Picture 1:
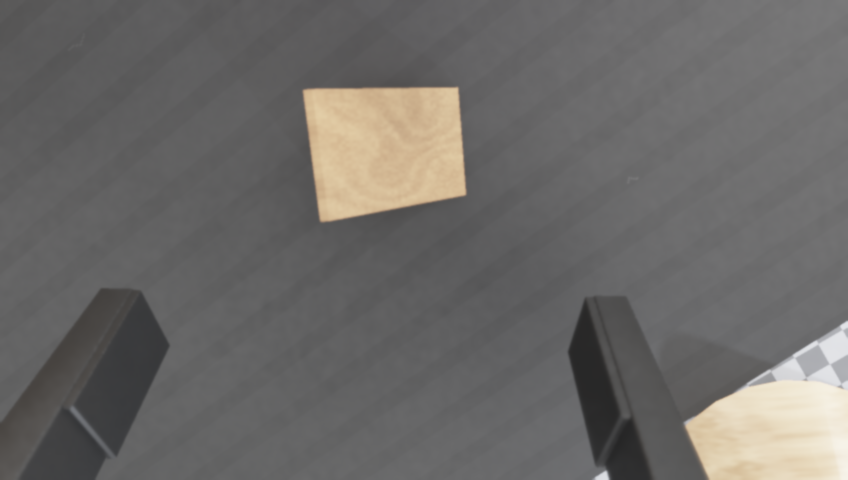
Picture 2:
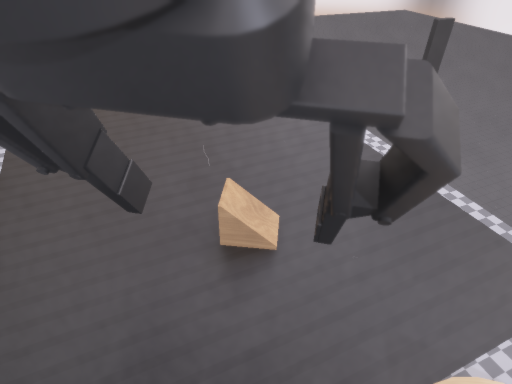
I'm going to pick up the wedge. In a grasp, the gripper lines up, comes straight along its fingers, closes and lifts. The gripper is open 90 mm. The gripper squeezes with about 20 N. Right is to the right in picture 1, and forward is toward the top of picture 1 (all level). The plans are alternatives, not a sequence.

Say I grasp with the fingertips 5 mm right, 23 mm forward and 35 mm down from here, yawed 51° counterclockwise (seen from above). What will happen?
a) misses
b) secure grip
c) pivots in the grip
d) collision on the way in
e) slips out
e

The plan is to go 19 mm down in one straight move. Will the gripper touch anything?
No.
